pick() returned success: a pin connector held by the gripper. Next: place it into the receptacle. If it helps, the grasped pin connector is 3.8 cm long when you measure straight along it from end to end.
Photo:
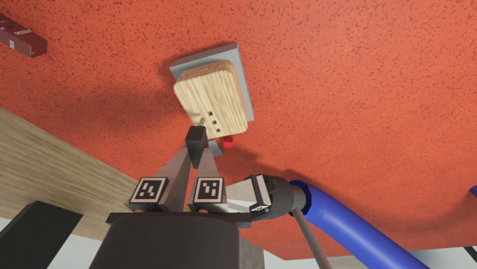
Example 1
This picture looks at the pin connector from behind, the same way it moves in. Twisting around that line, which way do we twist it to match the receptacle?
Counterclockwise.
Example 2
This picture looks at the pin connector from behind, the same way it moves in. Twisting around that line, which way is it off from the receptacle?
Clockwise.
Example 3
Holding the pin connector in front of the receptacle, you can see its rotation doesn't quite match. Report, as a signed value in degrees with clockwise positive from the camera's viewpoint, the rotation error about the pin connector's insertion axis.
+15 degrees
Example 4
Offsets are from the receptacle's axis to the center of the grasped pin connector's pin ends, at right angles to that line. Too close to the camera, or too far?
Too far.
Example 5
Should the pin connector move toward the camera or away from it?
toward
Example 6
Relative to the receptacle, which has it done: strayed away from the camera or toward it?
away
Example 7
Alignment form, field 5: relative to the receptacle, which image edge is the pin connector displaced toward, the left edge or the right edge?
Left edge
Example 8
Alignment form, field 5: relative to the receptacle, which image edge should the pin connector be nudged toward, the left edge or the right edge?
Right edge
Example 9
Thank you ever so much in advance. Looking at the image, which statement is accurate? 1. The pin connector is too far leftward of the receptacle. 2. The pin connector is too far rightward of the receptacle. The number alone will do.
1
